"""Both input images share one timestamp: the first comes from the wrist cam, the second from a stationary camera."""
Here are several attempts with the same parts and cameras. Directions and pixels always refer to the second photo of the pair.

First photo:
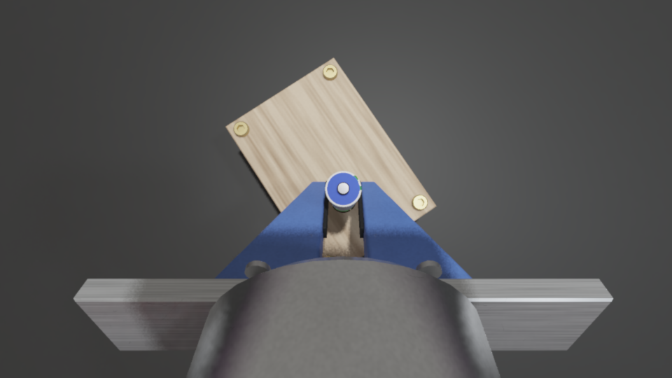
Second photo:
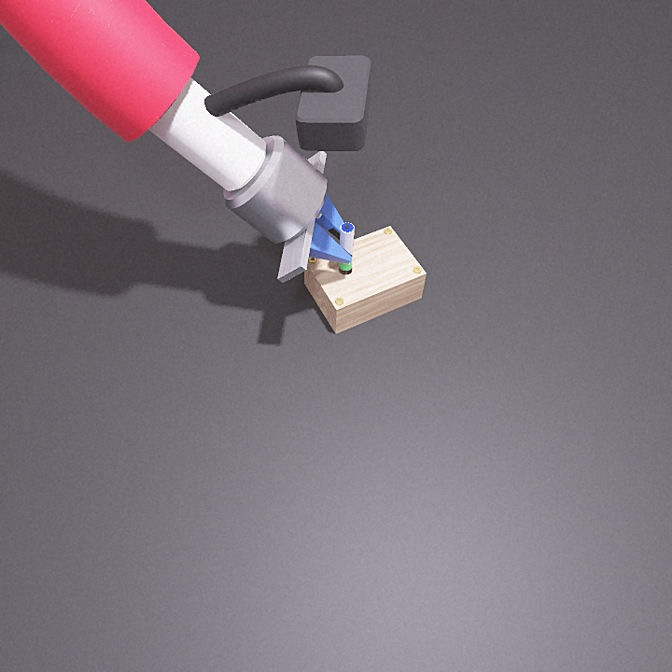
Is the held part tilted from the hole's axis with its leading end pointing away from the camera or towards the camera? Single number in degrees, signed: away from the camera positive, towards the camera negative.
0
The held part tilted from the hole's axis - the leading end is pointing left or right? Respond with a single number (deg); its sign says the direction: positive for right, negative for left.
0
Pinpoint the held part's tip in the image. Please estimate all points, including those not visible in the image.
(345, 266)
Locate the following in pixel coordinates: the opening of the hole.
(345, 269)
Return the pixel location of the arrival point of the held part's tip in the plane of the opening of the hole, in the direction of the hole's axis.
(345, 269)
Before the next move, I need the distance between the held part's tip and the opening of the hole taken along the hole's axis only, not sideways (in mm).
4.3

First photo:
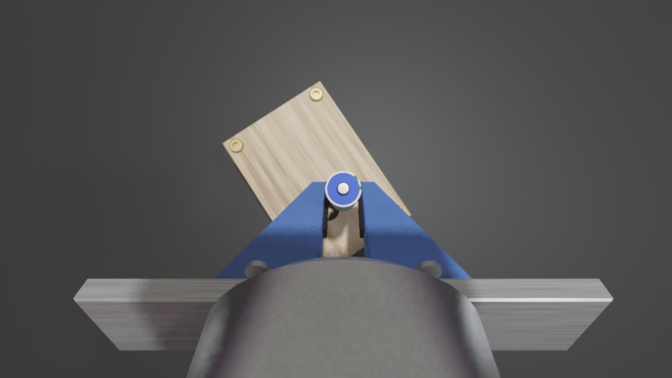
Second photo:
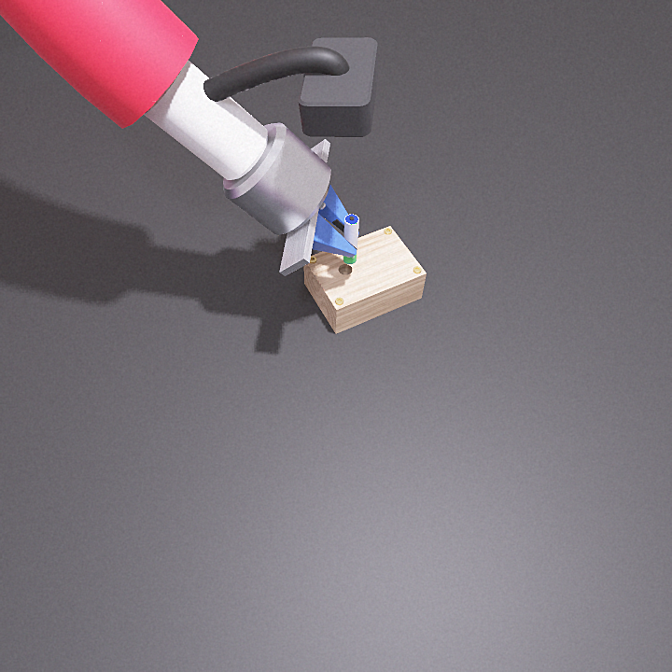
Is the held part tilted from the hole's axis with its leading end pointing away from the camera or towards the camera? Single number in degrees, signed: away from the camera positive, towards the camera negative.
0
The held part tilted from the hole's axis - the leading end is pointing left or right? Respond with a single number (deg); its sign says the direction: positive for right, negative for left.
0
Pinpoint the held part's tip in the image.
(349, 259)
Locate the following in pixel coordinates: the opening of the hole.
(345, 269)
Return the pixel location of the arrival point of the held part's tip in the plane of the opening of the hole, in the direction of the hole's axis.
(348, 277)
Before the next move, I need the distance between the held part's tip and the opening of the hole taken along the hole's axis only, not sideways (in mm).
21.1
